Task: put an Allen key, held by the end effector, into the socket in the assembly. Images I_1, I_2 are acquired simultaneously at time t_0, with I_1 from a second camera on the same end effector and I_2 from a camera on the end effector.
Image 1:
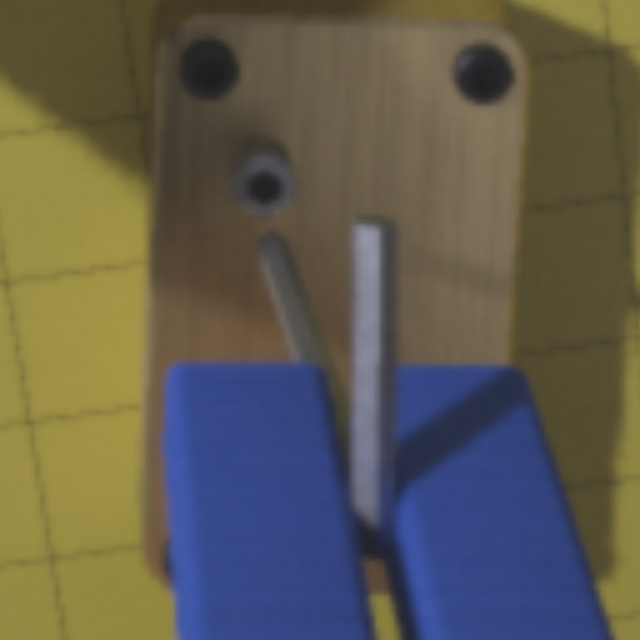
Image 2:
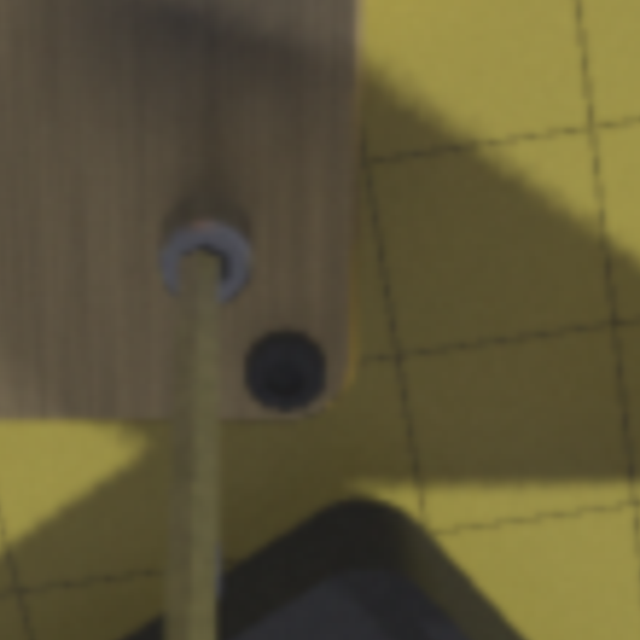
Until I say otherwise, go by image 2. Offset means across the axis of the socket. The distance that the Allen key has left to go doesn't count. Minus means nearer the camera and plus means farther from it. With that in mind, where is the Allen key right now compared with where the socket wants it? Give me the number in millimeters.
-3 mm

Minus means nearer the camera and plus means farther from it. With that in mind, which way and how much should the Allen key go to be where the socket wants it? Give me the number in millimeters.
+3 mm

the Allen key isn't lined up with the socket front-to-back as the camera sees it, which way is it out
forward, toward the camera

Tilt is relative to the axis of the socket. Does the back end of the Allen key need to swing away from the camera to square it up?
No

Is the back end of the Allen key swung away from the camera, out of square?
Yes

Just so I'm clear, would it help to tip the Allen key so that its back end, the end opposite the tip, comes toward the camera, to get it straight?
Yes
